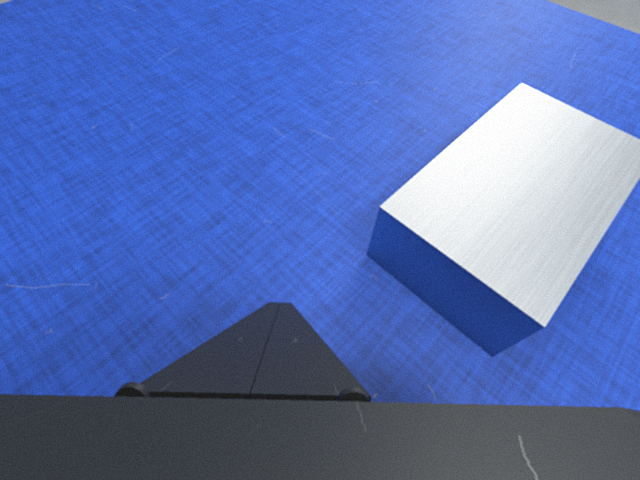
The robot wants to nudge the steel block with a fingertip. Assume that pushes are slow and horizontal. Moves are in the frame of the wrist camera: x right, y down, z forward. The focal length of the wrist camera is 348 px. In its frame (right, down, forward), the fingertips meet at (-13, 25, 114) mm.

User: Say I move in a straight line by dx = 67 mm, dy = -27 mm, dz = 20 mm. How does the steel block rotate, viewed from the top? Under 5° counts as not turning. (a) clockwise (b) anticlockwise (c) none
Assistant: c

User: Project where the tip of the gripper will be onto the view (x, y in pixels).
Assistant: (460, 235)

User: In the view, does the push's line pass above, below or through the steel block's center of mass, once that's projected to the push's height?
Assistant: Through it
